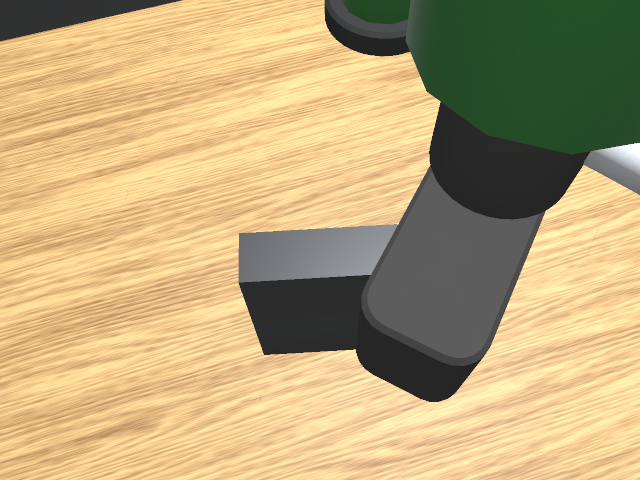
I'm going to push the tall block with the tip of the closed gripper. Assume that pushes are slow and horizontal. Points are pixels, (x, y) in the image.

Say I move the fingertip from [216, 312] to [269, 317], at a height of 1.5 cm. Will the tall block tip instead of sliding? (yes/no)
no
